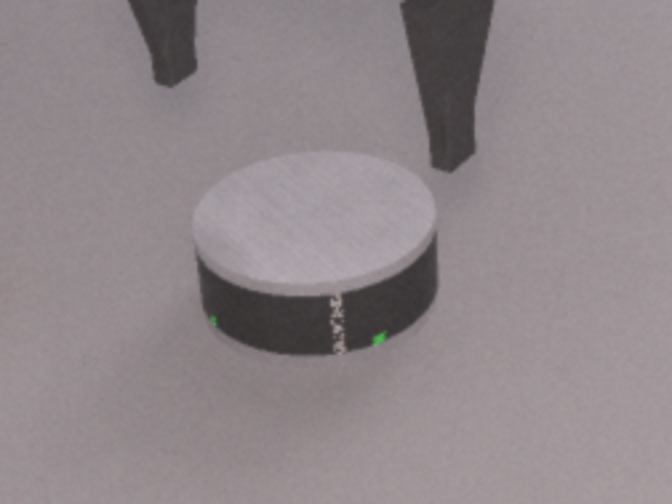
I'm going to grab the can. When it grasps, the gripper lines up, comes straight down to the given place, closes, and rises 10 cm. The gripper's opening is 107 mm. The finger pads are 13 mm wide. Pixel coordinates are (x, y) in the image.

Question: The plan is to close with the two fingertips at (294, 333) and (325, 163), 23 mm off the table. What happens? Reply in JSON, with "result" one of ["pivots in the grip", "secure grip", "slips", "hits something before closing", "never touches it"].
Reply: {"result": "secure grip"}
